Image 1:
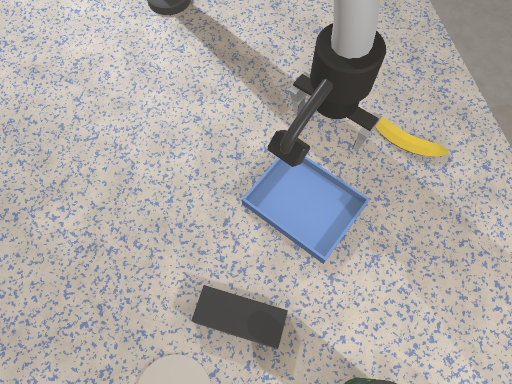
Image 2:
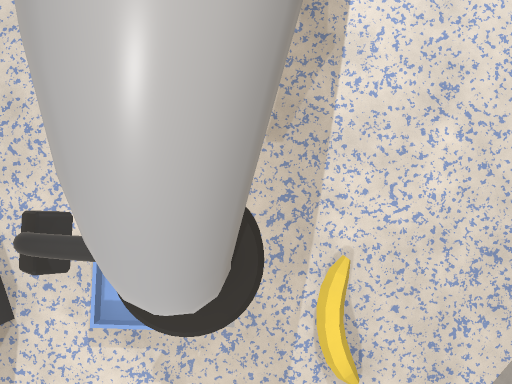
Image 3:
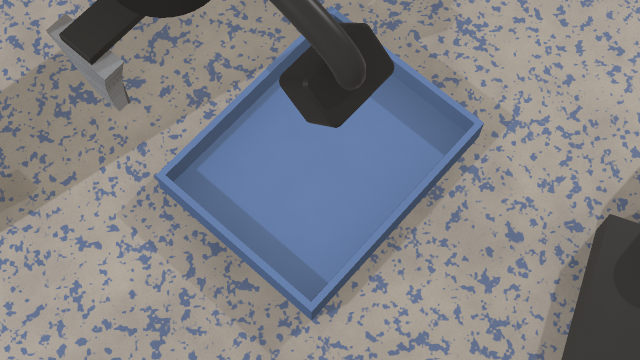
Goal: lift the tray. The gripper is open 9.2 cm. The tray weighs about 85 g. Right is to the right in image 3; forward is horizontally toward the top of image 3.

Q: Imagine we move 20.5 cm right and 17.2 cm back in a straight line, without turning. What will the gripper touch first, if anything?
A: Nothing
